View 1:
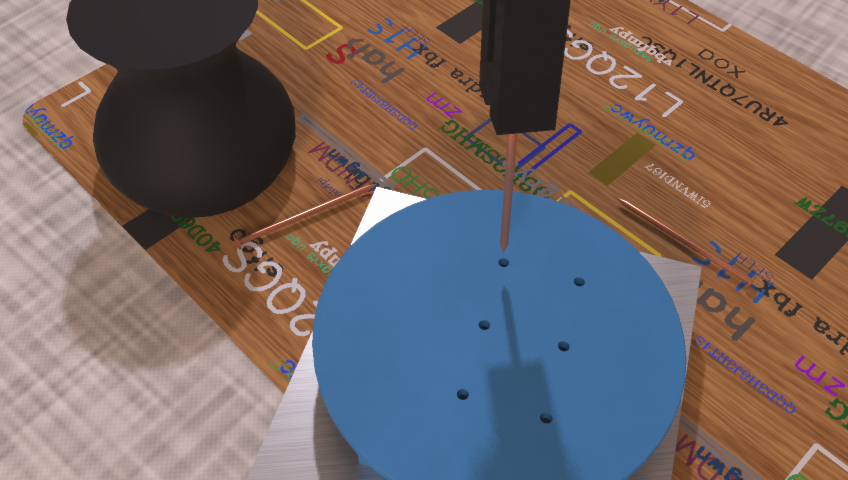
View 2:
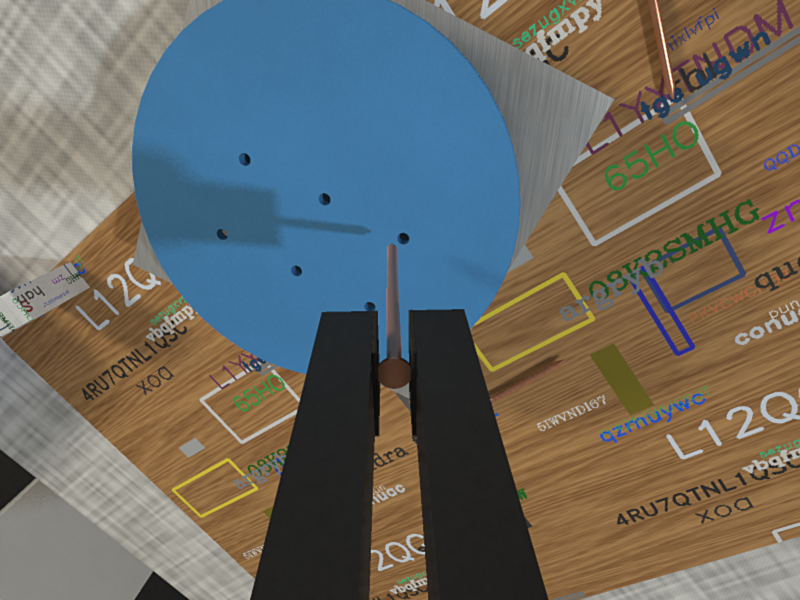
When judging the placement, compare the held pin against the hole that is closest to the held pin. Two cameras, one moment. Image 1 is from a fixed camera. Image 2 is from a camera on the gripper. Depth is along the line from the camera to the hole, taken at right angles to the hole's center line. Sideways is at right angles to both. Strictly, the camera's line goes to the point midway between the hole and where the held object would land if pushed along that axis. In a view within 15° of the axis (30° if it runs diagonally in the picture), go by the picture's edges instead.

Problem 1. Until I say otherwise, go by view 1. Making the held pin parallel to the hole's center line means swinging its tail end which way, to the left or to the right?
right
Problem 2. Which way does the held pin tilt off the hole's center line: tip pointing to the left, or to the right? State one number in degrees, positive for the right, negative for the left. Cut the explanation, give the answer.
2.8
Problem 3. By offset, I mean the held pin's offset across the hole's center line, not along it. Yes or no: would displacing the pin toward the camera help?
No
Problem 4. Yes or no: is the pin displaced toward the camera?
Yes
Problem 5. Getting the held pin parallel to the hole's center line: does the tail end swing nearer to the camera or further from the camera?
nearer
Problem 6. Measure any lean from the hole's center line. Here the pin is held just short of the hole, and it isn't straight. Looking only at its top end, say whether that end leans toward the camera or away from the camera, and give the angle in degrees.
Away from the camera, 10.6°
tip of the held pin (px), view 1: [503, 252]
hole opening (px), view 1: [503, 262]
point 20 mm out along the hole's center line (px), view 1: [508, 232]
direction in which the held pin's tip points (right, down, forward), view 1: [0.00, 0.75, 0.67]
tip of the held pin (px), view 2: [391, 243]
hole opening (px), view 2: [403, 238]
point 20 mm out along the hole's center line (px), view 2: [393, 258]
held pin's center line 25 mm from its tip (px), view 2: [392, 272]
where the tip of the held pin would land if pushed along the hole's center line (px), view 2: [397, 234]
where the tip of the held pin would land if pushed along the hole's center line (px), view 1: [501, 267]
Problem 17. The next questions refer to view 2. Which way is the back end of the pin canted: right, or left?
It's canted right.
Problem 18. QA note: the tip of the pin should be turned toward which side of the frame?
Right
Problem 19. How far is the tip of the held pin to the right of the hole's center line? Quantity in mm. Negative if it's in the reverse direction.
-2.8
